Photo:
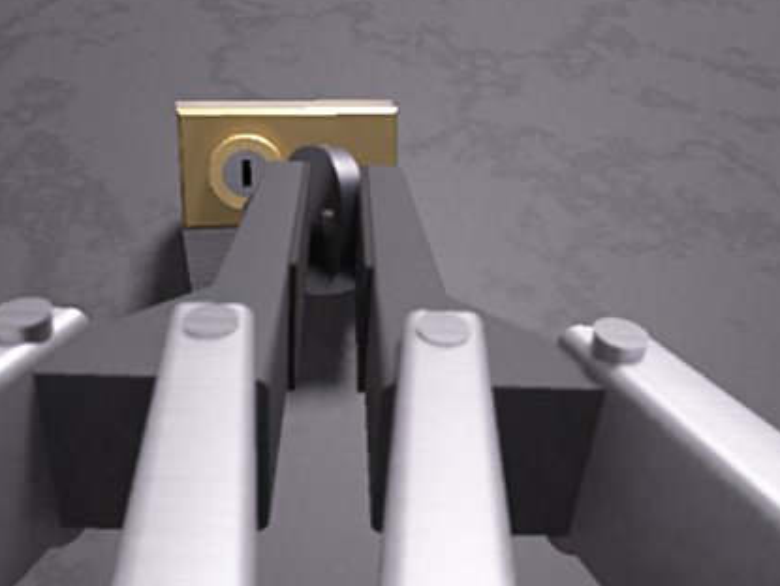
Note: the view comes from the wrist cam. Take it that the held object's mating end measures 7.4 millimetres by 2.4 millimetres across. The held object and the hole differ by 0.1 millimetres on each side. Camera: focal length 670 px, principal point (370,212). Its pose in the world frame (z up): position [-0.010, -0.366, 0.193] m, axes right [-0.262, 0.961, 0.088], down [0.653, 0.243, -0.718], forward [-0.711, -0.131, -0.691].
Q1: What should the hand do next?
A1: Swing the held object's rear end 21° left and 5° toward the bottom of the picture, pivoting on its leading end. Roll it 3° counterclockwise, as seen from its rear end. Move the held object 1 mm left and 2 mm toward the top of the picture. Then slide it straight in.
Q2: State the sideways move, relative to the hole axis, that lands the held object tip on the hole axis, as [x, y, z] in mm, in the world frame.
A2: [-0.6, -1.8, 1.8]
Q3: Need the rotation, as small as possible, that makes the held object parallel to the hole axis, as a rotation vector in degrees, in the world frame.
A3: [10, 9, -17]
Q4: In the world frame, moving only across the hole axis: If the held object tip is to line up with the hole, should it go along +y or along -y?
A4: -y
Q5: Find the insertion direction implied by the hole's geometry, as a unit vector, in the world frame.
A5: [-0.75, -0.32, -0.58]
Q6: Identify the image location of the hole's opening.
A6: (246,173)
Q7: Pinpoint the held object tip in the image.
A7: (248,210)
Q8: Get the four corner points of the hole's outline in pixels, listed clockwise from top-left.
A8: (241,159), (251,159), (252,187), (242,187)
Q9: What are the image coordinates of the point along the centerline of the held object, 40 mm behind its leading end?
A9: (345,222)
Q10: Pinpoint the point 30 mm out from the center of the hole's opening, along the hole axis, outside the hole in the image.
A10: (244,184)
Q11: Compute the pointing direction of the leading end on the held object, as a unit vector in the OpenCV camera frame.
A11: [-0.51, -0.05, 0.86]
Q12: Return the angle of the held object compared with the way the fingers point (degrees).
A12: 35°
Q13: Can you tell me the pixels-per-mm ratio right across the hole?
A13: 3.6
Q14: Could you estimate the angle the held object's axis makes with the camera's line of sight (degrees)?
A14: 20°
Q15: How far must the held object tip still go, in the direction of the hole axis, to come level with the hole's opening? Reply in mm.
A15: Unclear when looking along the axis: roughly 44 to 64 mm. A side view would help.
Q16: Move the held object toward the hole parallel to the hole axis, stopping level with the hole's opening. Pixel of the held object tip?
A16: (251,181)
